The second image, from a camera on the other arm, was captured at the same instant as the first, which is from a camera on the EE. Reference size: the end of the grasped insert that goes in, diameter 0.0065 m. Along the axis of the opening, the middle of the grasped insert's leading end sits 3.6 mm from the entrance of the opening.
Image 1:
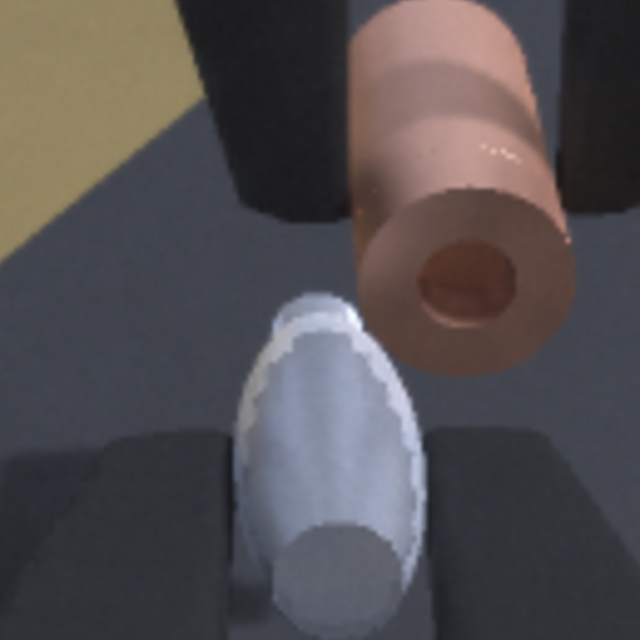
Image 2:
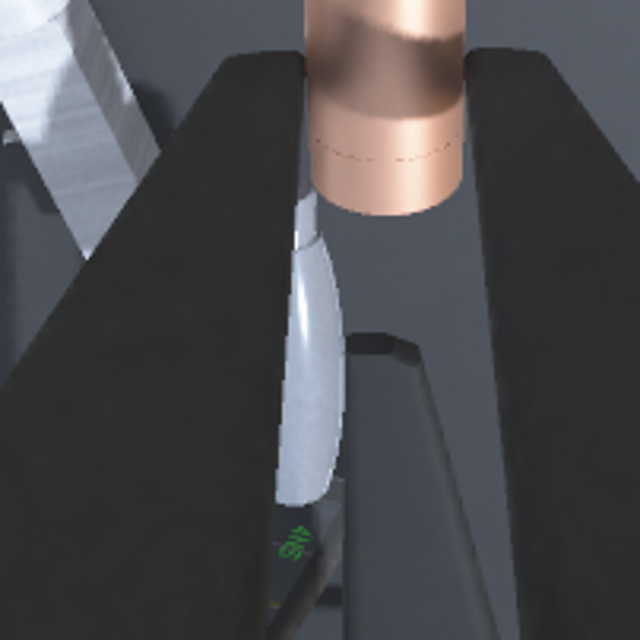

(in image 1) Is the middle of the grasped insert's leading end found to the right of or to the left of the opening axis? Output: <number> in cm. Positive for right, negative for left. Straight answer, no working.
-1.10

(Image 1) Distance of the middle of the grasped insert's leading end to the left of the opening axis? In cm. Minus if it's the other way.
1.10

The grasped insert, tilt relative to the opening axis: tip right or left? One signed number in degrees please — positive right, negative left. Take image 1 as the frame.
-1

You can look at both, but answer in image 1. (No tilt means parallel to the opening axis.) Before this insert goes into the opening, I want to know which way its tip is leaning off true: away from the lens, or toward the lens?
Away from the lens

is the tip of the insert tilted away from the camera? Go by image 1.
yes
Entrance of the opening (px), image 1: (467, 284)
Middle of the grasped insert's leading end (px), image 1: (317, 335)
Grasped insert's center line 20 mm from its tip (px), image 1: (327, 455)
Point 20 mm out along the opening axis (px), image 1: (494, 439)
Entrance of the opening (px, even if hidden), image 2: (386, 169)
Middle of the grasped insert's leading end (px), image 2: (283, 190)
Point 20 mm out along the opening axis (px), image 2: (388, 321)
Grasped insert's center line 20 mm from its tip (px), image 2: (290, 355)
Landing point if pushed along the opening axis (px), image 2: (282, 161)
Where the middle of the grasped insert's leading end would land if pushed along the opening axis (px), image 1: (315, 309)
